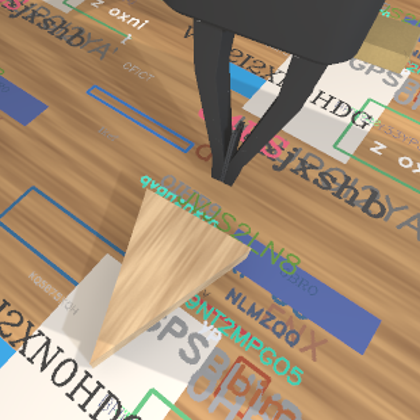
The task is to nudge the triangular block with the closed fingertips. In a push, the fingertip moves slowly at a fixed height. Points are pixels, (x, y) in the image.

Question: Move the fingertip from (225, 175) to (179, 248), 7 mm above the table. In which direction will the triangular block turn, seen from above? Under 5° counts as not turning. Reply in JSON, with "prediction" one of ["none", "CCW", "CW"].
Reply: {"prediction": "none"}
